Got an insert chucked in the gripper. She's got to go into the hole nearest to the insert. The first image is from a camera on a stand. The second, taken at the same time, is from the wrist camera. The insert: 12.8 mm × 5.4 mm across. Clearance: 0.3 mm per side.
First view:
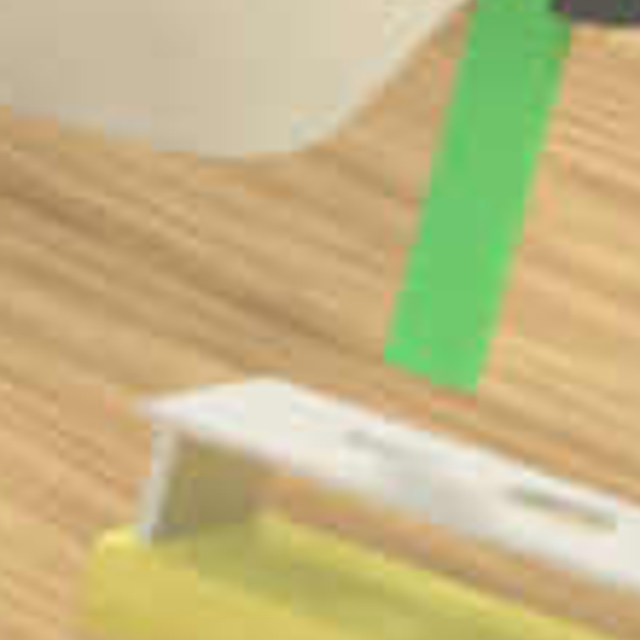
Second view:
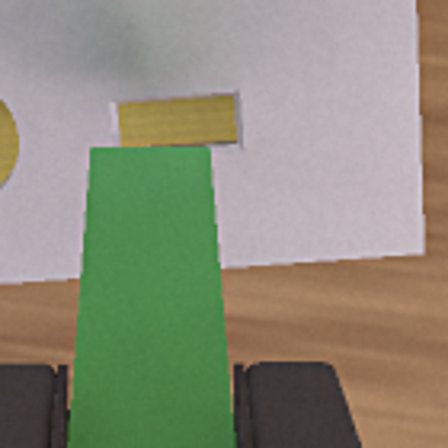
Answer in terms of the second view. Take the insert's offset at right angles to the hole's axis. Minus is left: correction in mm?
3.1 mm

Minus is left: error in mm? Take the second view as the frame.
-3.1 mm

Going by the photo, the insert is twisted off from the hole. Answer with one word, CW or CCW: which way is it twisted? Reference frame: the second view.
CW

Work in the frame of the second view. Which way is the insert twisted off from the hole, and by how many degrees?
Clockwise, 4°
